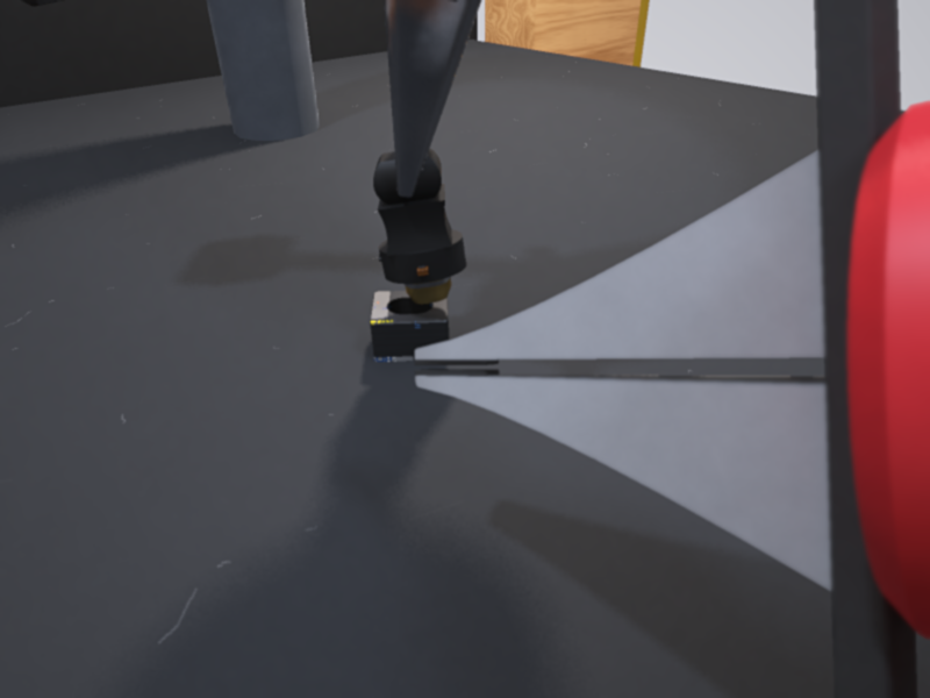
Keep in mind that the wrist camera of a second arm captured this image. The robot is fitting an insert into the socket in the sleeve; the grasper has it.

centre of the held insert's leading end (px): [430, 297]
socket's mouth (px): [410, 305]
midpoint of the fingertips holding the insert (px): [406, 185]
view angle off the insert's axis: 64°
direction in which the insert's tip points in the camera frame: [0.13, 0.84, 0.52]
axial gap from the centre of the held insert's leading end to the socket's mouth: 4.7 mm
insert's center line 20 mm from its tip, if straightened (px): [428, 246]
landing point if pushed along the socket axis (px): [431, 308]
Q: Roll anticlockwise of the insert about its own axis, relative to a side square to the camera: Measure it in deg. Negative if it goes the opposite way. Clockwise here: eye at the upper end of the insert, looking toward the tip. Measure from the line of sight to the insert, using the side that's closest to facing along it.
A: -5
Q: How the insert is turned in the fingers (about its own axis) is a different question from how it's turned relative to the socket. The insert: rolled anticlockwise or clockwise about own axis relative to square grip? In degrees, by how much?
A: 0°
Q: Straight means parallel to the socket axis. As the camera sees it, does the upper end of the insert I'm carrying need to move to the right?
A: Yes
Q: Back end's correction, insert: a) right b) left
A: a
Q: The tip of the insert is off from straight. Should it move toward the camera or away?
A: away
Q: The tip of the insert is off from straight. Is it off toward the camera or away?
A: toward
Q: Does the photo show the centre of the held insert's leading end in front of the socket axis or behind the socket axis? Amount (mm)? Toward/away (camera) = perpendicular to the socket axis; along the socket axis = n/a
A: 2.8 mm in front
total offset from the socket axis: 8.3 mm
